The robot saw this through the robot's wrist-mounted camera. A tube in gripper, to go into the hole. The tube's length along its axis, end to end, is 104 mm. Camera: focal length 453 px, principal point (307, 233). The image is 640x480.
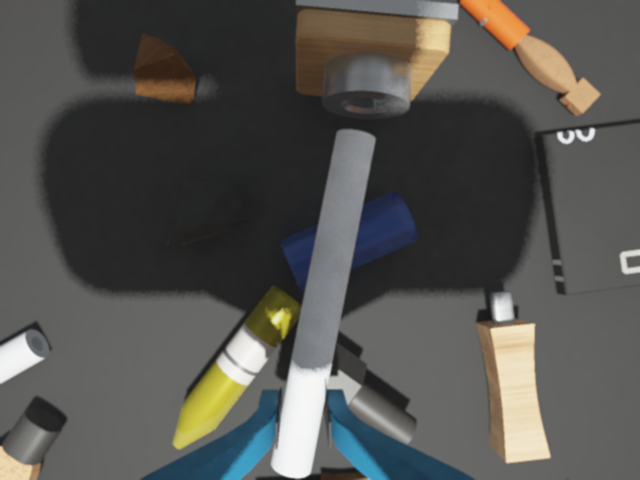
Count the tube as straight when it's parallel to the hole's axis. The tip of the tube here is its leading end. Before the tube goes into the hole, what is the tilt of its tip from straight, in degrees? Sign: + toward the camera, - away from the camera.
-2°
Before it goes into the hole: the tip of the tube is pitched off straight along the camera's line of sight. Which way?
Away from the lens
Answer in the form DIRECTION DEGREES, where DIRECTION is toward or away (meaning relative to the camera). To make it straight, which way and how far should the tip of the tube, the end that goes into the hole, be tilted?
toward 2
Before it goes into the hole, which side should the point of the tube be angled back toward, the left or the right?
It should be angled back toward the left.
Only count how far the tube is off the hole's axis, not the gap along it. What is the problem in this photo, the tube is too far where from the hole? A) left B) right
A
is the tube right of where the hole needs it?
no
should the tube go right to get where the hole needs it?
yes
